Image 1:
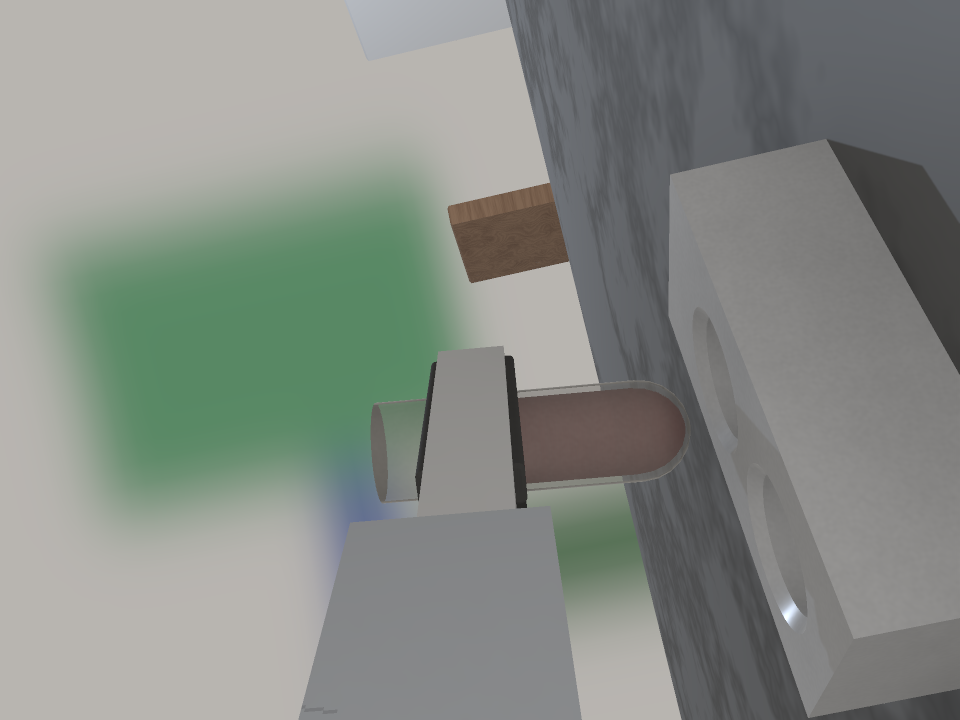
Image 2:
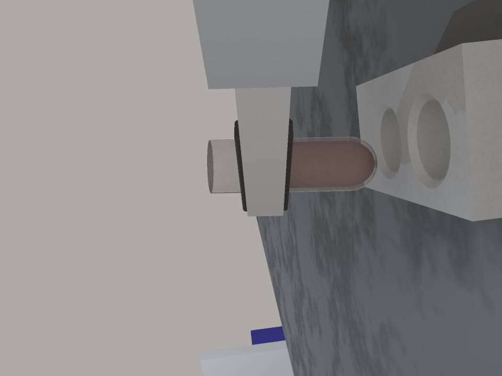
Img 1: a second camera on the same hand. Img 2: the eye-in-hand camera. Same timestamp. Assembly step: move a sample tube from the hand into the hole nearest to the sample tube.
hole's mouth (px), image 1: (713, 380)
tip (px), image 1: (688, 426)
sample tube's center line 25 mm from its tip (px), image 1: (539, 439)
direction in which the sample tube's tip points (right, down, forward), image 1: [1.00, -0.09, -0.03]
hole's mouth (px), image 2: (386, 141)
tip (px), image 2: (376, 163)
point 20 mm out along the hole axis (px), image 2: (324, 148)
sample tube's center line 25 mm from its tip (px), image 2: (296, 165)
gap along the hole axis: 5.2 mm
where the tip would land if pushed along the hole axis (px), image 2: (392, 161)
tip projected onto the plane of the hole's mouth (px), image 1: (719, 419)

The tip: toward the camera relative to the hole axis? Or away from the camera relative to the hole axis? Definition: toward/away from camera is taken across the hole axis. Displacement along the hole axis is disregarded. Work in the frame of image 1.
away

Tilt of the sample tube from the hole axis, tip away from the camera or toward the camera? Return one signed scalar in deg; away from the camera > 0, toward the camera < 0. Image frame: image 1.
2

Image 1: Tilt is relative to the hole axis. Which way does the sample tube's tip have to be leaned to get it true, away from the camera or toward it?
Toward

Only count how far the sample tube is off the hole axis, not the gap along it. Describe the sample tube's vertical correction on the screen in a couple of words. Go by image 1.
Move it up

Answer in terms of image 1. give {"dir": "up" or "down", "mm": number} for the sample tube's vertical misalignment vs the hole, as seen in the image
{"dir": "down", "mm": 6.5}

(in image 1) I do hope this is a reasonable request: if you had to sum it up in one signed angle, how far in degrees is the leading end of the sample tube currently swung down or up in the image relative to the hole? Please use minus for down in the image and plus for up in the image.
-7°

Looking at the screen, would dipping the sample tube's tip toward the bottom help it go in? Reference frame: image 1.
No
